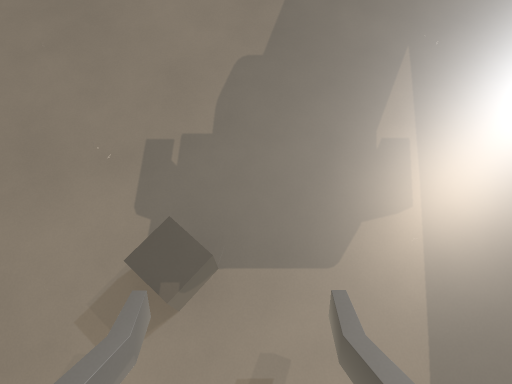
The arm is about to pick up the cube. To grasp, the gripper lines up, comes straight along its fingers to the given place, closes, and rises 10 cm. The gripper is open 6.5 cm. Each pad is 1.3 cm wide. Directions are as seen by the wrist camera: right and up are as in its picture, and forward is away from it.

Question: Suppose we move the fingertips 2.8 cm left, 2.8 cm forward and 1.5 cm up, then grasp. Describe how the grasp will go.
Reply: It's held firmly, and lifts cleanly.
